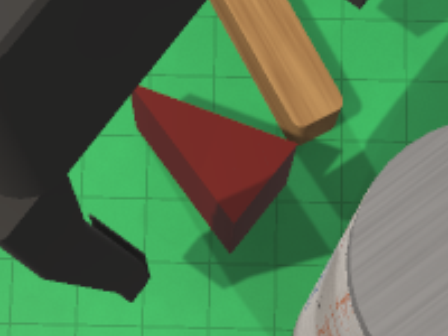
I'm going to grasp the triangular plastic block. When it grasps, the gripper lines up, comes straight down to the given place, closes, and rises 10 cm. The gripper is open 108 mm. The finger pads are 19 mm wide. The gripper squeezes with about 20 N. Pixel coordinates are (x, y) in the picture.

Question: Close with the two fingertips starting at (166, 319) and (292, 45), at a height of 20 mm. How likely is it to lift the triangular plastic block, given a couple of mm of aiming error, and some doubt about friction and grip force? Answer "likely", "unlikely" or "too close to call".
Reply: likely
